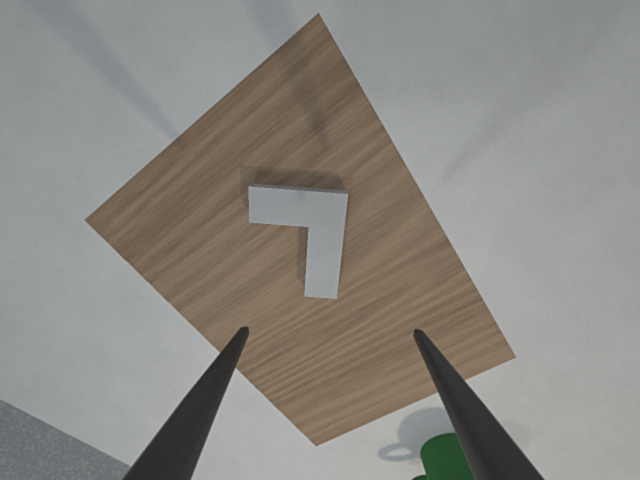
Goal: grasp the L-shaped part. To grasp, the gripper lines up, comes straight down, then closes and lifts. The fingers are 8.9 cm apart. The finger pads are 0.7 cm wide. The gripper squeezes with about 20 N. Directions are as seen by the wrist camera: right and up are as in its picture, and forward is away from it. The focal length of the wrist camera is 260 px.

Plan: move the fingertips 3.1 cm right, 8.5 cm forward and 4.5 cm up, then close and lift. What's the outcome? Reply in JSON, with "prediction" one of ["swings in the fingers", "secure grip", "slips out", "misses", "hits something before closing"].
{"prediction": "hits something before closing"}

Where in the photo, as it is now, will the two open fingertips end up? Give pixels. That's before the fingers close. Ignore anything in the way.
(310, 245) and (413, 246)

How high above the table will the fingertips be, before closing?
0.5 cm

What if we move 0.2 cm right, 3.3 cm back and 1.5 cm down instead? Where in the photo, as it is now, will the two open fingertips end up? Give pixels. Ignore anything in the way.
(233, 393) and (447, 398)

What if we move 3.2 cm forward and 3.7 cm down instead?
(262, 369) and (395, 371)

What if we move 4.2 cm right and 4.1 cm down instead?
(326, 405) and (491, 409)

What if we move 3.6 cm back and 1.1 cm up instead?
(225, 335) and (445, 338)

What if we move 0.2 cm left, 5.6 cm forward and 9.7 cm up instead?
(267, 178) and (384, 178)

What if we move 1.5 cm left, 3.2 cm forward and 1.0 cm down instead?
(240, 329) and (373, 331)

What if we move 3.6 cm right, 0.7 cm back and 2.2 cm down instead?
(314, 378) and (488, 381)

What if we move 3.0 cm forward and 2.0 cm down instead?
(261, 345) and (397, 347)
